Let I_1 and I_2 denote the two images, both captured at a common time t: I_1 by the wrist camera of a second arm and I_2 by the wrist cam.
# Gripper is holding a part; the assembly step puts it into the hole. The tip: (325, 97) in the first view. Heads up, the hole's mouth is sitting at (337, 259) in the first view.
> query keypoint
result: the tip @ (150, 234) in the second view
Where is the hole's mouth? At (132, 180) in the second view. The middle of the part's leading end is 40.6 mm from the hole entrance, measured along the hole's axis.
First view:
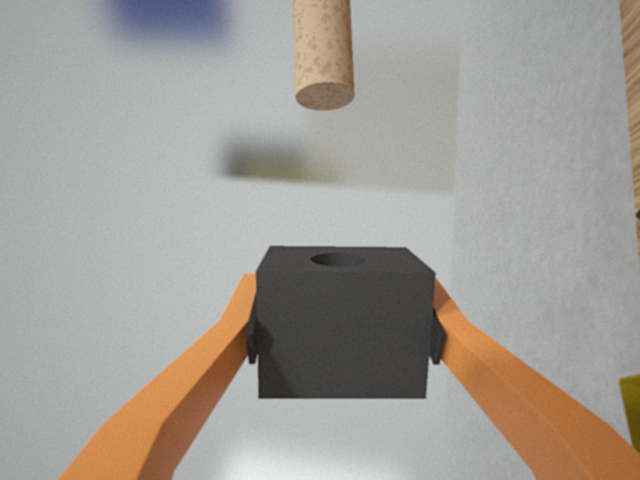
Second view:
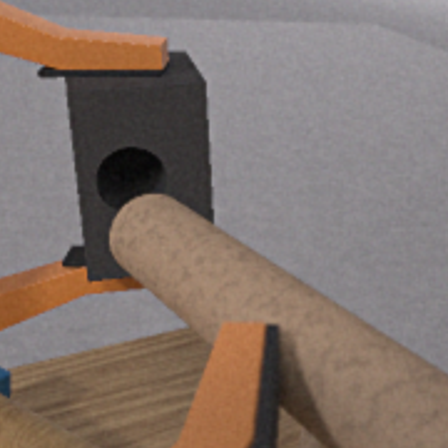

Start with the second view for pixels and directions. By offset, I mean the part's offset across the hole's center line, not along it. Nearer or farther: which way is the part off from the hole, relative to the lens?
Nearer
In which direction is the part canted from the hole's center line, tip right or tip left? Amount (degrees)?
left, 16.8 degrees
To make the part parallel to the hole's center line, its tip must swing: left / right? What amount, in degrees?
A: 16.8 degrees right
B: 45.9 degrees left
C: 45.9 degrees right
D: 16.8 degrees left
A
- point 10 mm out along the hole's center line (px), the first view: (338, 221)
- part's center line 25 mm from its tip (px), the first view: (321, 1)
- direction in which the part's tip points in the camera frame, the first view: [0.04, 0.99, -0.10]
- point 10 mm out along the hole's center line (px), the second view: (135, 196)
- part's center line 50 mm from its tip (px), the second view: (300, 347)
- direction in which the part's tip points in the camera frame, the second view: [-0.55, -0.28, 0.79]
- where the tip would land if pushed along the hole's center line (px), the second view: (132, 162)
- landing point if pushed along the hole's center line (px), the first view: (322, 258)
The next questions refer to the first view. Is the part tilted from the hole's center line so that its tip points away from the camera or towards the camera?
towards
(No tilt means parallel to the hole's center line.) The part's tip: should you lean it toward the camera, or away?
away
